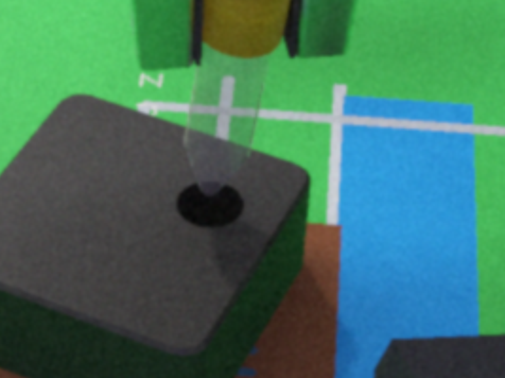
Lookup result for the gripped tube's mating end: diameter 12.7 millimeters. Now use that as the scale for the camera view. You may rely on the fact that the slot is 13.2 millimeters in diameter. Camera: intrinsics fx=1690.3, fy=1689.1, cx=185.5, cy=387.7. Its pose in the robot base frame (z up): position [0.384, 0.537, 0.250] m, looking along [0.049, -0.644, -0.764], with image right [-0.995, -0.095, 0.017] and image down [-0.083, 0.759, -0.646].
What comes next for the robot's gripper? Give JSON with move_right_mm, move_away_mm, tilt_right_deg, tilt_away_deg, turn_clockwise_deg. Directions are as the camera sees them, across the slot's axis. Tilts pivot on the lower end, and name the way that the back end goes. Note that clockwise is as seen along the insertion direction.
{"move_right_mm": 0.3, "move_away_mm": -1.1, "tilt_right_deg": -6, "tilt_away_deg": -1, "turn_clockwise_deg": 0}
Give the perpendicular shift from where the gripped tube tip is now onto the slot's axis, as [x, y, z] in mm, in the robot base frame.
[-0.4, 1.1, 0.0]
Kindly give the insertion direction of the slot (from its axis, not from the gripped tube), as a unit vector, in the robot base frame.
[0.00, 0.00, -1.00]
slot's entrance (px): [210, 204]
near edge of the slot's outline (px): [209, 228]
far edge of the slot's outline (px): [210, 181]
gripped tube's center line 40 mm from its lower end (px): [241, 20]
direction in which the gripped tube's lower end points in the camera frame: [-0.13, 0.65, 0.75]
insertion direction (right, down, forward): [-0.02, 0.65, 0.76]
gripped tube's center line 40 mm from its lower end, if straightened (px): [215, 21]
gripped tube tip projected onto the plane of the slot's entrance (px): [208, 200]
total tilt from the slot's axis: 7 degrees
